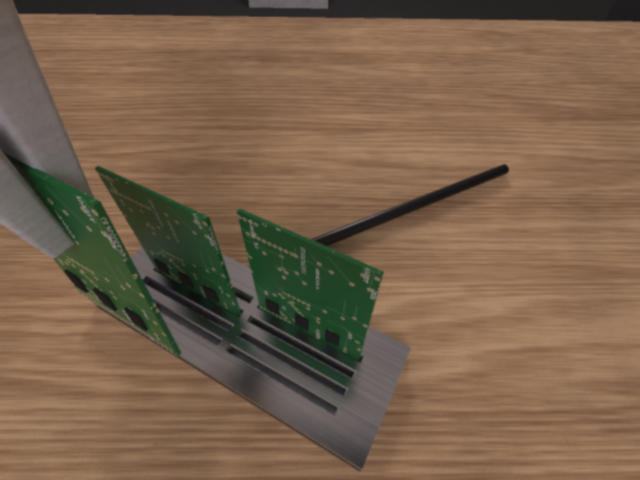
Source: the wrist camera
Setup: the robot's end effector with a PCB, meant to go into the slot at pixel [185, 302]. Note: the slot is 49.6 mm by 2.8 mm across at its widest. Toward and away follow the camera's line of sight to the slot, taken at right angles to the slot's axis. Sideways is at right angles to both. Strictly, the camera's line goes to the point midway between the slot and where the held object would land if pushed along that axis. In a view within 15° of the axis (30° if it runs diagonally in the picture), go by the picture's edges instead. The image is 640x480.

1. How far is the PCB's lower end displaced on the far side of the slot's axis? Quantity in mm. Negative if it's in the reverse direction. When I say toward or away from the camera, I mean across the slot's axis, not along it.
-10.3
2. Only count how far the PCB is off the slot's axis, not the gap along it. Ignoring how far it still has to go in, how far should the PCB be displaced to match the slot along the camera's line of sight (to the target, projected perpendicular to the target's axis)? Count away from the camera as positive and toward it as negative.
+10.3 mm
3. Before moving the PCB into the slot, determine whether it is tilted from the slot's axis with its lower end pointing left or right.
left
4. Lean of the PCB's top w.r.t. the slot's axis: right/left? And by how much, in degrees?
right, 4°
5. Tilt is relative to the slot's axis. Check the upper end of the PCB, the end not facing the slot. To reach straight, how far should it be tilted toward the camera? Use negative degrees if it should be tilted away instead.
2°
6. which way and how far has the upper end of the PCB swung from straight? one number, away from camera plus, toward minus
+2°
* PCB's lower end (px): [128, 321]
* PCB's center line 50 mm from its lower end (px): [59, 220]
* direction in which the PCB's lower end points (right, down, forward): [-0.05, 0.68, 0.74]
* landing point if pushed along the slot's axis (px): [152, 349]
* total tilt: 4°
